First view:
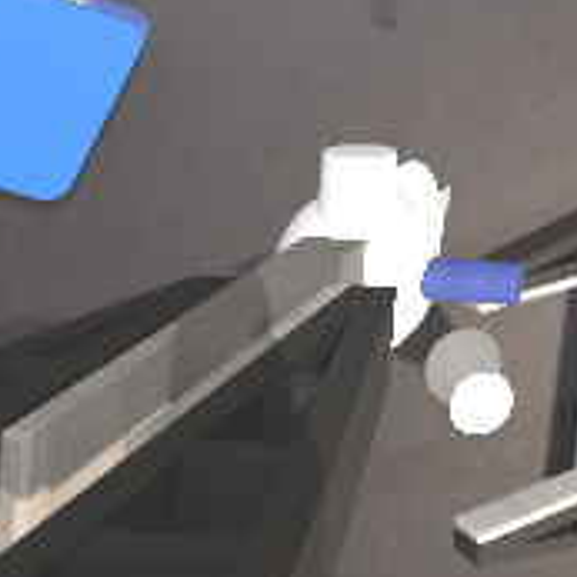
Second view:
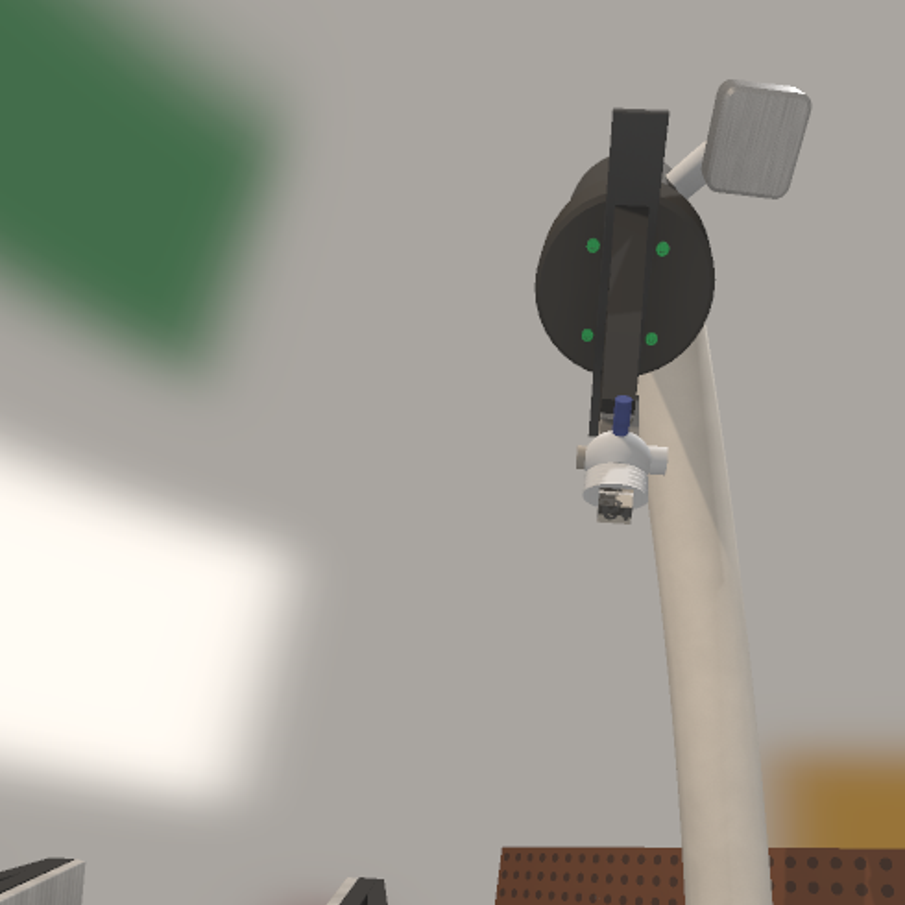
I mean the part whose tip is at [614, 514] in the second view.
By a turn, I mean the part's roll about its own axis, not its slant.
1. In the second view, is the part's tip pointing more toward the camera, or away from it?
toward
